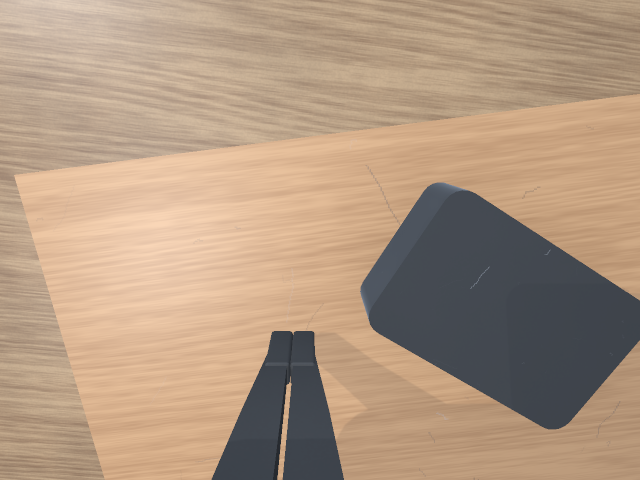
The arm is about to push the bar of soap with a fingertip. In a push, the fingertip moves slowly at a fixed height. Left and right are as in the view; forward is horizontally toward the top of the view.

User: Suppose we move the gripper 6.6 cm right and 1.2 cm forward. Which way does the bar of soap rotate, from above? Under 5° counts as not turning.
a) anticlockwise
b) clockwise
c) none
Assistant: b
